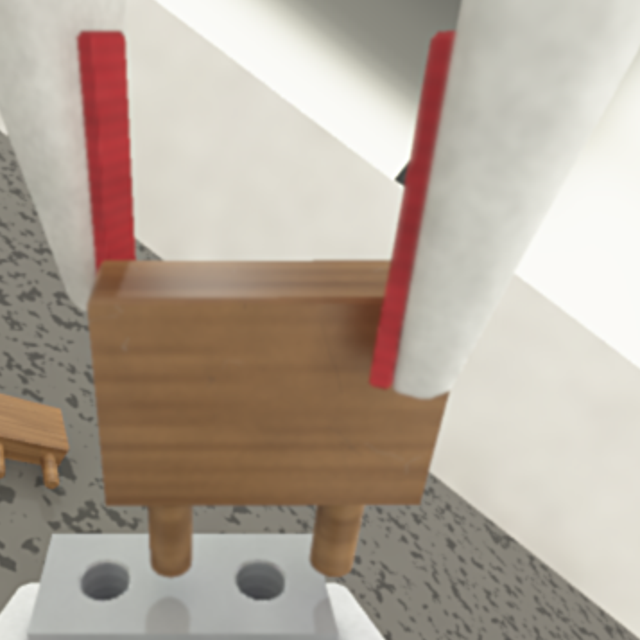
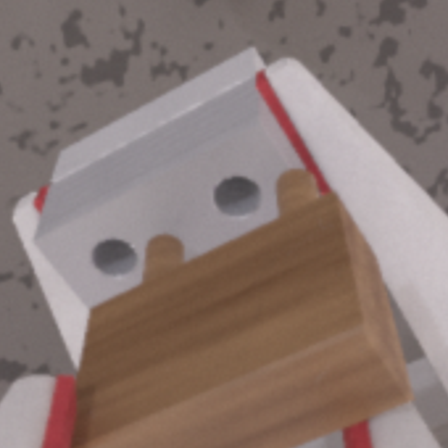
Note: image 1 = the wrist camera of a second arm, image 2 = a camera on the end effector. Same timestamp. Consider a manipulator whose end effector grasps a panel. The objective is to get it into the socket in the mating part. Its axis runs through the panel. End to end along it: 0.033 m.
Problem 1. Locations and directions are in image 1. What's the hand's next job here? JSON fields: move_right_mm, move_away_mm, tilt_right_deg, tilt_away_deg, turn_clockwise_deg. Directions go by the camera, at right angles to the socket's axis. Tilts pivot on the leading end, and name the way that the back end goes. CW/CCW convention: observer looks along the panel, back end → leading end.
{"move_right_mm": -7.5, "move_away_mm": -0.3, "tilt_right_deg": 0, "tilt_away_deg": 0, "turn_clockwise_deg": 0}
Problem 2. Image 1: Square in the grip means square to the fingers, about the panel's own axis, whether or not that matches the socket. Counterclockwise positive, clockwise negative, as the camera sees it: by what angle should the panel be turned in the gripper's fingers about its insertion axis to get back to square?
-31°
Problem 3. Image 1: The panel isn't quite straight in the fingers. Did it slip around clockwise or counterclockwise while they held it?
It slipped around counterclockwise, 31 degrees.
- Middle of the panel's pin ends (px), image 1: [250, 565]
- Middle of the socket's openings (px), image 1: [182, 579]
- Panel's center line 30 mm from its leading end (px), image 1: [270, 311]
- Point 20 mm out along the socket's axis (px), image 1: [182, 432]
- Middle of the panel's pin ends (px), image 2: [228, 215]
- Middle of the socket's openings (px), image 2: [174, 229]
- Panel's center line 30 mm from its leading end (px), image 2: [232, 405]
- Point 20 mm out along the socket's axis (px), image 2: [166, 339]
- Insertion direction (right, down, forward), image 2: [0.03, -0.47, 0.88]
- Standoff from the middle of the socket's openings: 0.25 cm
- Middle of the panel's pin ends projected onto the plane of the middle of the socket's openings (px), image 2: [228, 204]
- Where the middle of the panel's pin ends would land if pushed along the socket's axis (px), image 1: [249, 581]
